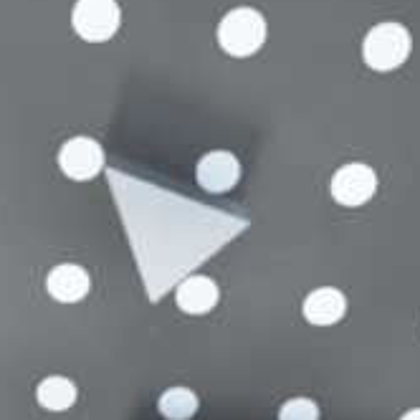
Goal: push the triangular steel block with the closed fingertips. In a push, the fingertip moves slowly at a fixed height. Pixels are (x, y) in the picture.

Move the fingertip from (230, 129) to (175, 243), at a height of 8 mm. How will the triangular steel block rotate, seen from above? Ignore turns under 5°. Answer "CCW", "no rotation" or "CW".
CW
